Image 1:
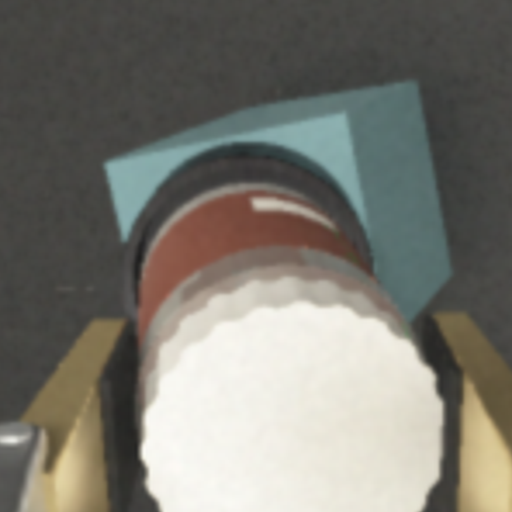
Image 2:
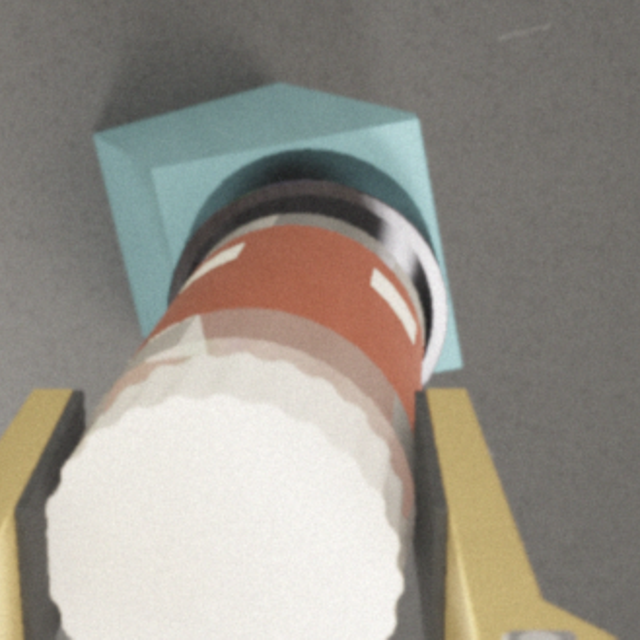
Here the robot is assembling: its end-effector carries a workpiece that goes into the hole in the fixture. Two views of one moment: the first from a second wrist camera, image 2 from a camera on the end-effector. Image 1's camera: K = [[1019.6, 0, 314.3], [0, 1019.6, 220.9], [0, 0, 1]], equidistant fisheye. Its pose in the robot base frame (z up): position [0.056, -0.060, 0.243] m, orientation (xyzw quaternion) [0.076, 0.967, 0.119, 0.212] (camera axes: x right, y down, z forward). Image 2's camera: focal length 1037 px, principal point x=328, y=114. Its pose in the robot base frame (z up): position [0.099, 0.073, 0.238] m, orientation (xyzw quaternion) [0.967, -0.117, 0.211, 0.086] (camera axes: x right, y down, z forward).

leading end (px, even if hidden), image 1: x=249, y=287
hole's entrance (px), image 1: x=247, y=281
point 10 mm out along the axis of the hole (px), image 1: x=245, y=294
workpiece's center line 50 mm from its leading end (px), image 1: x=276, y=379
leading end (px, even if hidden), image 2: x=303, y=327
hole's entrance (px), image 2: x=307, y=316
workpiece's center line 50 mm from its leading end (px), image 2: x=256, y=458
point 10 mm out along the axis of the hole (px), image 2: x=306, y=338
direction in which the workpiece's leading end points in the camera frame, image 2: [0.11, -0.17, 0.98]
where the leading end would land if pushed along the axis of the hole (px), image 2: x=304, y=316
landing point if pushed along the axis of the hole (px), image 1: x=250, y=281

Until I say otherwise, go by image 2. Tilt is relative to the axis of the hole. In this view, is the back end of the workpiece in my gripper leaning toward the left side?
Yes

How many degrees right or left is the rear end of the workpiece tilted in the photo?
6° left.

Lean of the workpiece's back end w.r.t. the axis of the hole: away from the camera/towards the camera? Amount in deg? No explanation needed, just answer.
towards, 2 deg

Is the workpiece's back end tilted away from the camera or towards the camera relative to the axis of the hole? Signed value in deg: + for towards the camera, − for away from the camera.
2
